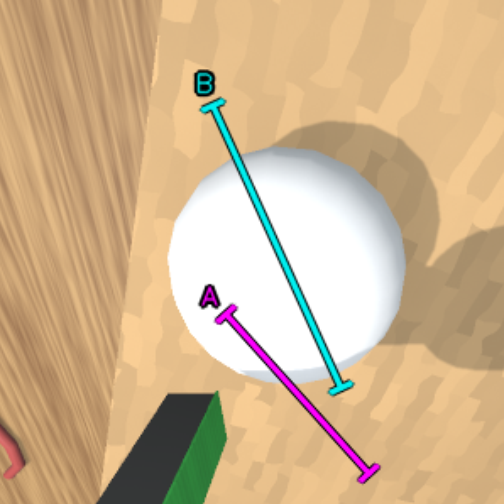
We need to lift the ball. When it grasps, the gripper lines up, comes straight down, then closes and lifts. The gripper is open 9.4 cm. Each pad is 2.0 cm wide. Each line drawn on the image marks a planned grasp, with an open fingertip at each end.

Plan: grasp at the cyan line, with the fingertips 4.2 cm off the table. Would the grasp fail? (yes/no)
no
